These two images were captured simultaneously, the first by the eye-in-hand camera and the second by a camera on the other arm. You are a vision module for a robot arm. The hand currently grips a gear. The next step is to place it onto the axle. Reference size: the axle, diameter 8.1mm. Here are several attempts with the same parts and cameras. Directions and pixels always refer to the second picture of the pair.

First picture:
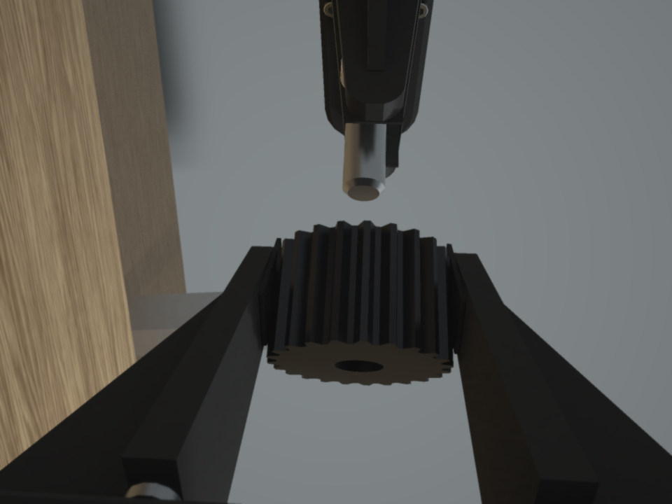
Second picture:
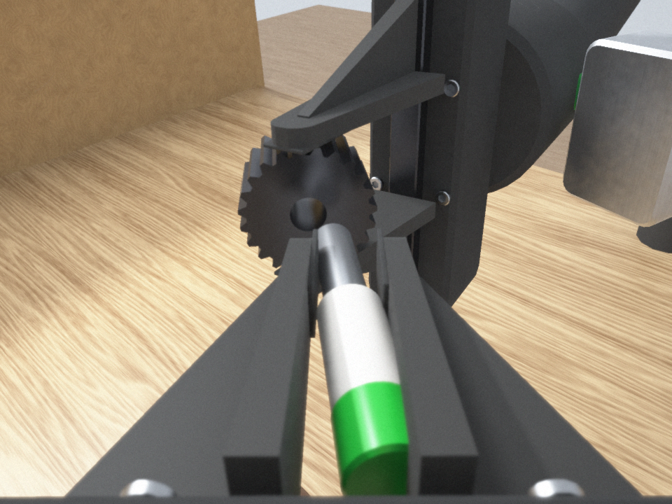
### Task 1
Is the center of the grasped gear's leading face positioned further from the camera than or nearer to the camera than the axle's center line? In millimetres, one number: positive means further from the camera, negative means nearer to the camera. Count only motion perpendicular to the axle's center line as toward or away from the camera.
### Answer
-0.9
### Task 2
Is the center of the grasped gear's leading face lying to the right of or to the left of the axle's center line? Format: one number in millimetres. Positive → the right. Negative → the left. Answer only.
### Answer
-3.9

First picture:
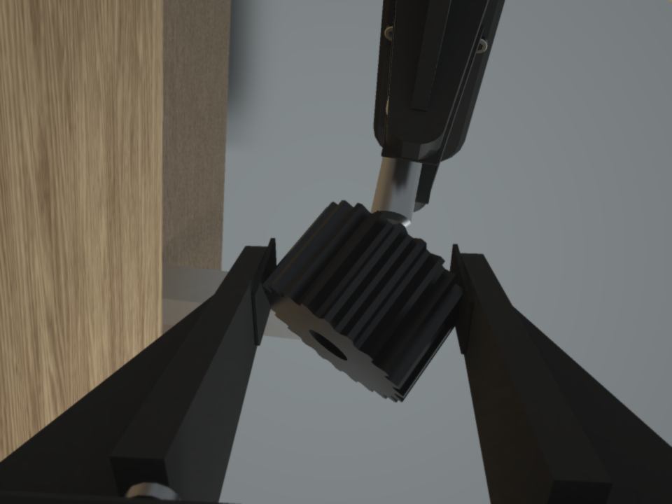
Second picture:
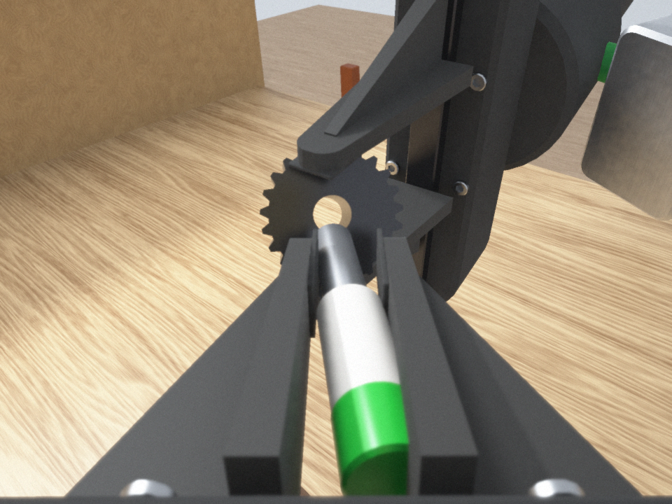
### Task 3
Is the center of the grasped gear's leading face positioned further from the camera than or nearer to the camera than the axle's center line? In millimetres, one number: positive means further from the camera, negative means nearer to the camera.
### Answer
-1.8
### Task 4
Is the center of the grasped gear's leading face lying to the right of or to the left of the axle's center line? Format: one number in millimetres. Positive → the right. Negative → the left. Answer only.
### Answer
1.4

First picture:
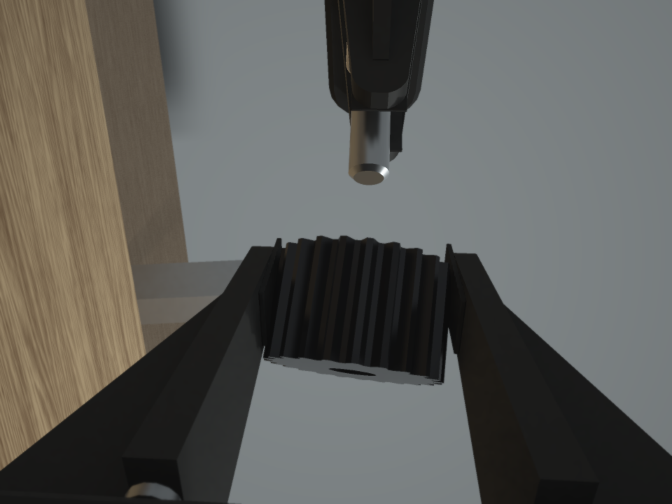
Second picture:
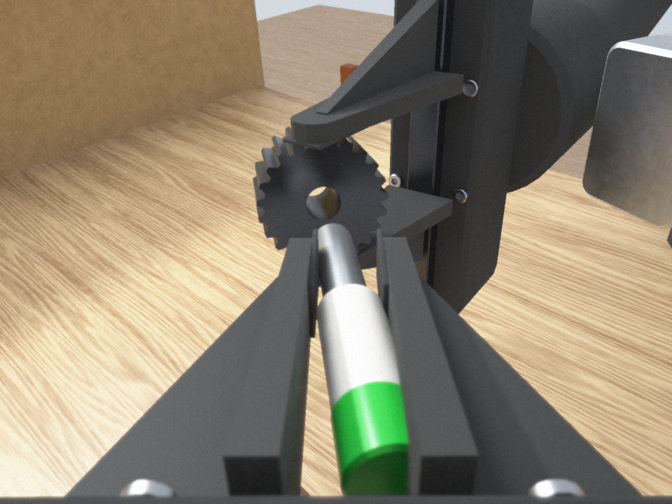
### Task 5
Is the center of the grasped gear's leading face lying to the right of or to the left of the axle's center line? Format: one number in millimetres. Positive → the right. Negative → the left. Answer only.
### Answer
0.1

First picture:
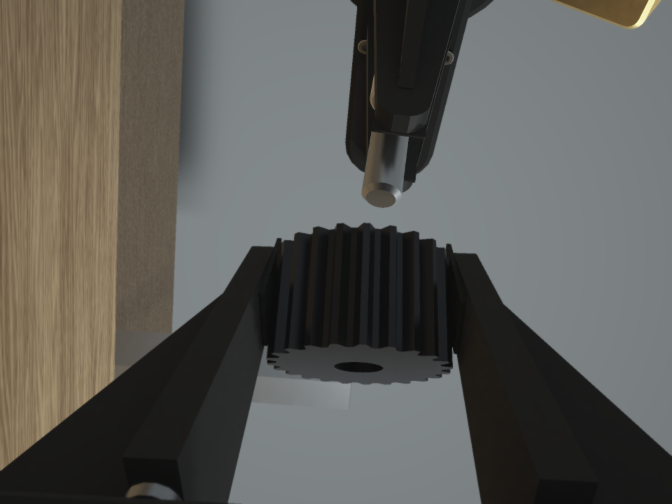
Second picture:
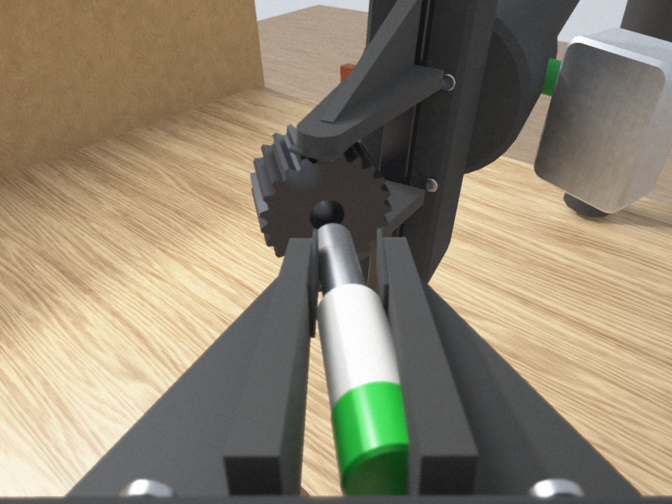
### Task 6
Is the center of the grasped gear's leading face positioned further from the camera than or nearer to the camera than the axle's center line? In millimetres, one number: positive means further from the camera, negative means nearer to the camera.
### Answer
1.8
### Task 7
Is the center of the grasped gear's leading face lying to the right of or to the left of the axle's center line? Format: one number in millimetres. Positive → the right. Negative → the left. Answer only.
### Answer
0.2

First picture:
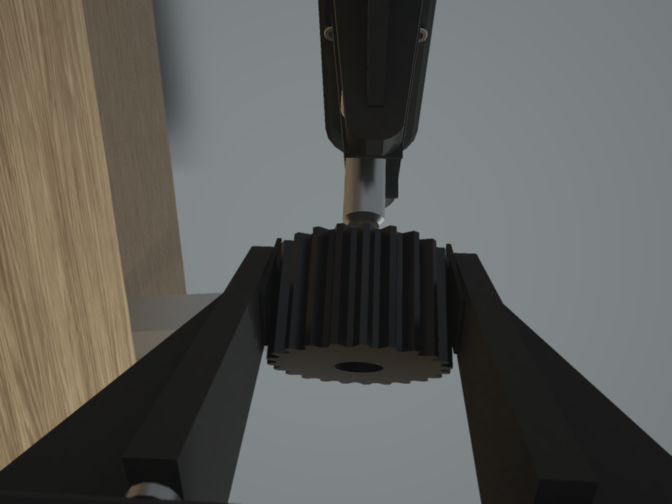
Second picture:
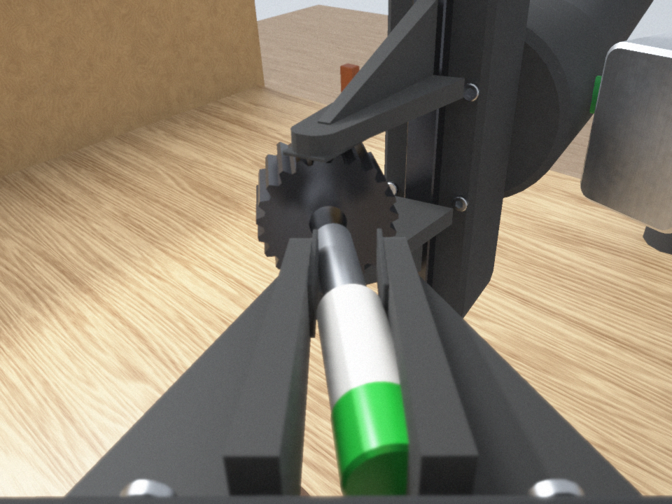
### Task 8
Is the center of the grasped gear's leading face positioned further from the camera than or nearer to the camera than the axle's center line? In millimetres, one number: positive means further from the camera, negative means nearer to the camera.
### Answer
0.0
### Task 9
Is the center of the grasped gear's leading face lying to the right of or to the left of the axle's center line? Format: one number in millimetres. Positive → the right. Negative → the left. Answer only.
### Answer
0.0
